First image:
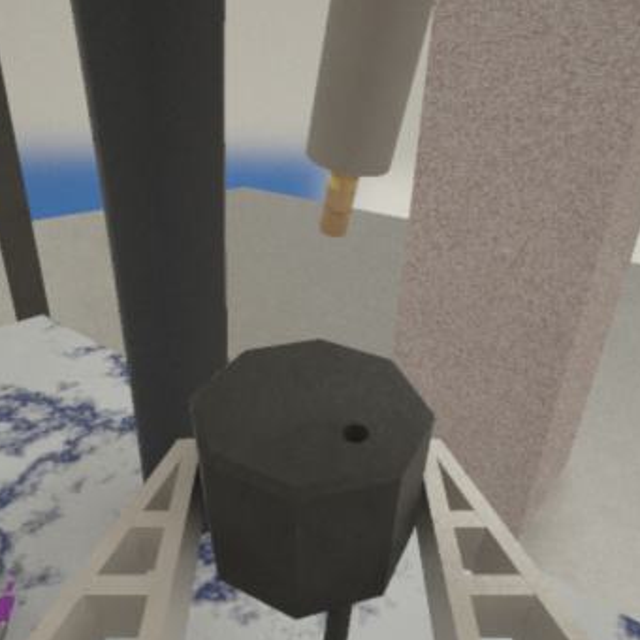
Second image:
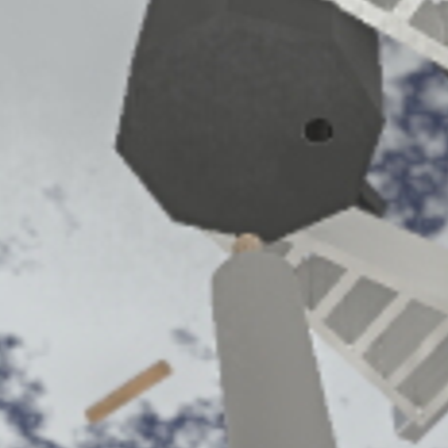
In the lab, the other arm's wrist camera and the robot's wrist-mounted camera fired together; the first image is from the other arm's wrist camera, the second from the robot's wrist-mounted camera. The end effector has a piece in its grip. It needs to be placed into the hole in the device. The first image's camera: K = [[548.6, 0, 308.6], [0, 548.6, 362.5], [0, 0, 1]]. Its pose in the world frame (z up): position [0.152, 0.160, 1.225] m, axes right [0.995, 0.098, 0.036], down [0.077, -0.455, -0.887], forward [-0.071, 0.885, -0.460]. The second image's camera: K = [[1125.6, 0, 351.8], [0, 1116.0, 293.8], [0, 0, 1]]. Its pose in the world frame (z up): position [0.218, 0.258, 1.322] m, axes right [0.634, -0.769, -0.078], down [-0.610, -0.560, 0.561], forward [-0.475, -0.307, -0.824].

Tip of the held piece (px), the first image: [332, 230]
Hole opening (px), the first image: [355, 432]
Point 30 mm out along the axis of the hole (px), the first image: [370, 235]
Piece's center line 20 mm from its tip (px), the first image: [369, 56]
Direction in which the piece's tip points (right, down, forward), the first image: [-0.17, 0.76, 0.63]
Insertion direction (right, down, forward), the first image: [-0.01, 0.82, 0.57]
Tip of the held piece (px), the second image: [246, 245]
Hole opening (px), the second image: [318, 132]
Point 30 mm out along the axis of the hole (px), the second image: [316, 262]
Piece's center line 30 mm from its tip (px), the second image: [274, 401]
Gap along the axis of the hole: 27.6 mm
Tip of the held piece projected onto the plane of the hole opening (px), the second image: [258, 128]
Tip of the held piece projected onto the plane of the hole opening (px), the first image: [326, 400]
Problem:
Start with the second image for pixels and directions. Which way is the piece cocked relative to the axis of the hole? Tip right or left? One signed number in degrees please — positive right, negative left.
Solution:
-8
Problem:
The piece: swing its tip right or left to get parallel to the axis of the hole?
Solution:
Right
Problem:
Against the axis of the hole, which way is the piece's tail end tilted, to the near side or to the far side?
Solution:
Near side
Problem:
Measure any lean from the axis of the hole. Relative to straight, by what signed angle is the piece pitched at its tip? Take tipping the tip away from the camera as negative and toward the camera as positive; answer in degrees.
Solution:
-6°
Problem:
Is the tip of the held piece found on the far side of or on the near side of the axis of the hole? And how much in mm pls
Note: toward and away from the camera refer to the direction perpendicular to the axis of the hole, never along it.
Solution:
Near side, 0.1 mm
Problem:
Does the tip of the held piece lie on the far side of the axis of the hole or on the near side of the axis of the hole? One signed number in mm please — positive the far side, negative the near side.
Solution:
-0.1
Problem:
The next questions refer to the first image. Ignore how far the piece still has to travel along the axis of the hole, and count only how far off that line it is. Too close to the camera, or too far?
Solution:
Too far.
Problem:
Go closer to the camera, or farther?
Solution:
Closer.
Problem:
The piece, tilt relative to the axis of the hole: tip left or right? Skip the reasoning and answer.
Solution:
Left
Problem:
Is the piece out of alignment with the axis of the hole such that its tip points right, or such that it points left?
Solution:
Left
